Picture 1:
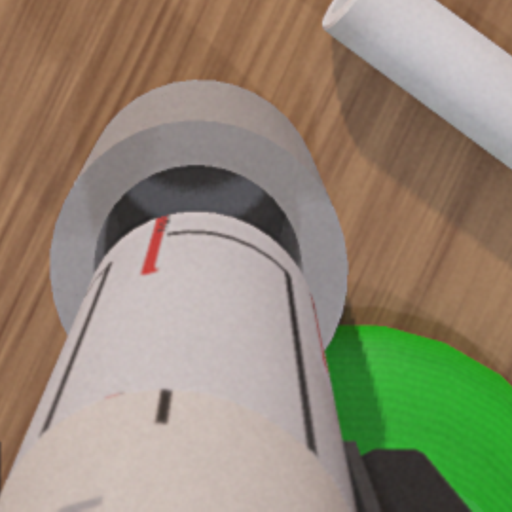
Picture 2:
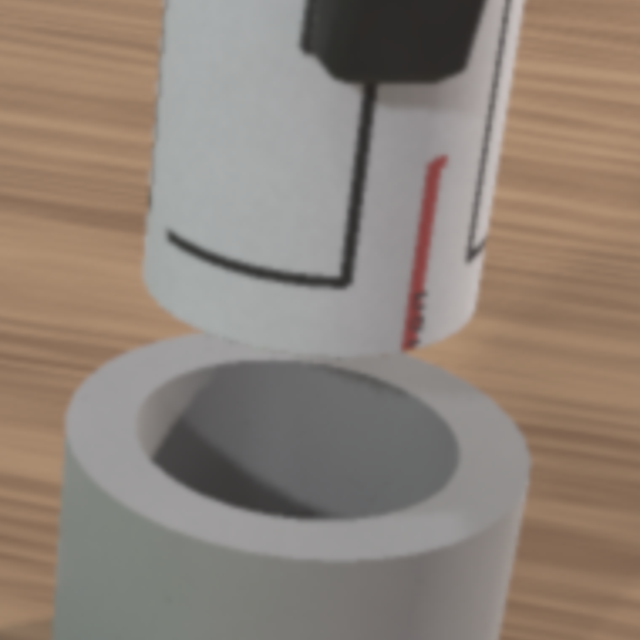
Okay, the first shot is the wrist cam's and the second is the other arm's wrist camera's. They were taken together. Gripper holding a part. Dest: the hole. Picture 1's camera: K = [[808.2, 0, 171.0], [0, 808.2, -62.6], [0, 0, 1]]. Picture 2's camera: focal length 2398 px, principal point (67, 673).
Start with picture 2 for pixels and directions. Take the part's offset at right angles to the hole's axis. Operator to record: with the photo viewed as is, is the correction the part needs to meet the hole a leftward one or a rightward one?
Rightward
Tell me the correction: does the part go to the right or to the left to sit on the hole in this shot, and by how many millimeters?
To the right, 0.6 millimeters
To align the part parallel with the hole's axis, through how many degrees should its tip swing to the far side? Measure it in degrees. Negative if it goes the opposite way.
2
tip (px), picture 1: (199, 327)
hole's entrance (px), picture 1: (197, 268)
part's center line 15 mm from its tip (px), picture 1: (191, 407)
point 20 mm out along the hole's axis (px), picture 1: (193, 350)
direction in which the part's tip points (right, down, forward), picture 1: [0.08, -0.01, 1.00]
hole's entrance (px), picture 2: (297, 435)
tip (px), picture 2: (308, 288)
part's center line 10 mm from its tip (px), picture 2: (322, 166)
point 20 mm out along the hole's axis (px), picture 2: (326, 208)
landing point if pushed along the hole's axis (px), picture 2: (288, 439)
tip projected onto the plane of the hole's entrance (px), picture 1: (201, 275)
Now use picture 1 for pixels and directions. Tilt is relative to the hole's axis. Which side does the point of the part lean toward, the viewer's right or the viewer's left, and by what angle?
The viewer's right, 2°
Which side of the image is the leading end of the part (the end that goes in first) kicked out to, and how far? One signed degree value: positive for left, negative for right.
-2°
